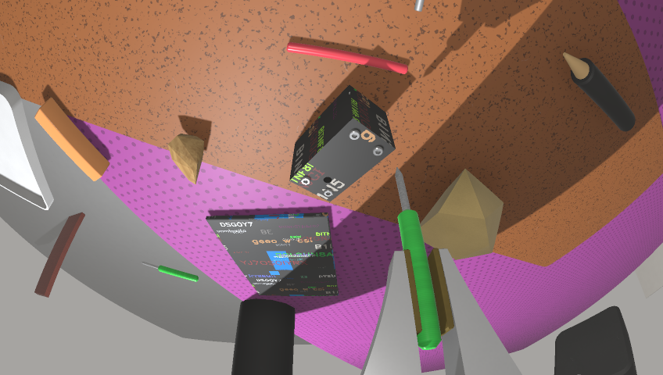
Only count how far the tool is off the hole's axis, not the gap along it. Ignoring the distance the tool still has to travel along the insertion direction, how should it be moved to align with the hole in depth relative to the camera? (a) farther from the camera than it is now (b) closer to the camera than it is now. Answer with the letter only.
a
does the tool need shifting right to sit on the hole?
no
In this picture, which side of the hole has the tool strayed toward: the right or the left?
It has strayed toward the right.
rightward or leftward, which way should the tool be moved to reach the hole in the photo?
leftward
